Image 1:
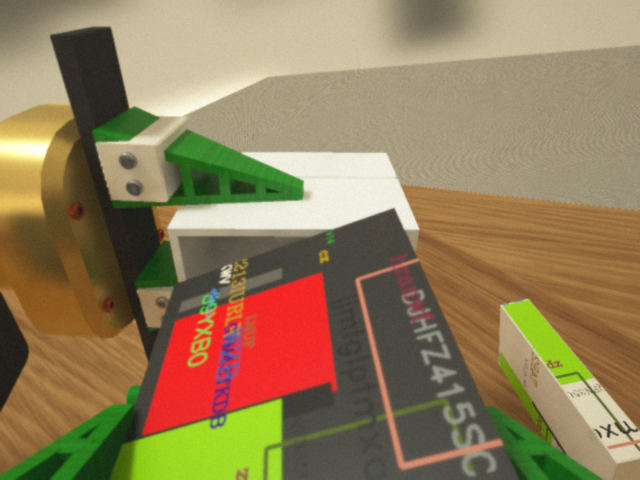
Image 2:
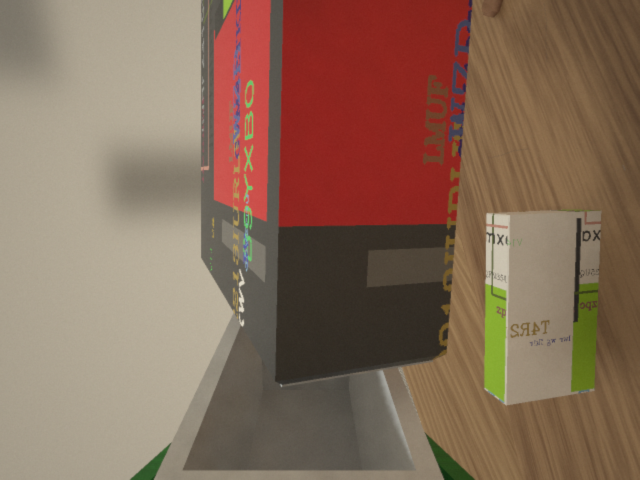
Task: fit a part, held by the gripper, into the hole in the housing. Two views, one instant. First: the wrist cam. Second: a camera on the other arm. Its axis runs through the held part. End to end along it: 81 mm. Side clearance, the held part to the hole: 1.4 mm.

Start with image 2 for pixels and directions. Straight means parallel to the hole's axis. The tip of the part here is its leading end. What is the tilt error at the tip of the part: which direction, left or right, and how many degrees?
Left, 2°

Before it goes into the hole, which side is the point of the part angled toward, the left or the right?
It's angled toward the left.

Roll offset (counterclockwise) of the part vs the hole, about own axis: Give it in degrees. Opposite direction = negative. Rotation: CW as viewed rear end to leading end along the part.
21

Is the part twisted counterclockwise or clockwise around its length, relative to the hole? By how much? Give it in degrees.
Counterclockwise, 21°

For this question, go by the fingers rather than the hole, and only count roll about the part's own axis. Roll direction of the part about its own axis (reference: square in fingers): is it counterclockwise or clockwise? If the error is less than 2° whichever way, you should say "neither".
Counterclockwise

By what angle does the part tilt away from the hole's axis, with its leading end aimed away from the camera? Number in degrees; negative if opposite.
-3
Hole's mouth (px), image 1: [294, 269]
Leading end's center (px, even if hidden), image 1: [294, 272]
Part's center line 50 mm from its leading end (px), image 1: [302, 466]
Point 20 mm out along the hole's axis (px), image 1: [291, 319]
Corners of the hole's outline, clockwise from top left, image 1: [177, 235], [409, 236], [399, 300], [189, 299]
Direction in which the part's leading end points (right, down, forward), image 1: [-0.06, -0.55, 0.83]
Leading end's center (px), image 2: [281, 296]
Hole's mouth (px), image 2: [303, 330]
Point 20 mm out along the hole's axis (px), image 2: [303, 217]
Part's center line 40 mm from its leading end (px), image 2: [286, 54]
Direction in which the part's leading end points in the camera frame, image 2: [-0.03, 0.99, 0.12]
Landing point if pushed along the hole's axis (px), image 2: [281, 330]
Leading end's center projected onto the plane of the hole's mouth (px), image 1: [295, 258]

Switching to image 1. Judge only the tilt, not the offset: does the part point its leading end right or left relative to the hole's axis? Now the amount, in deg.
Left, 4°
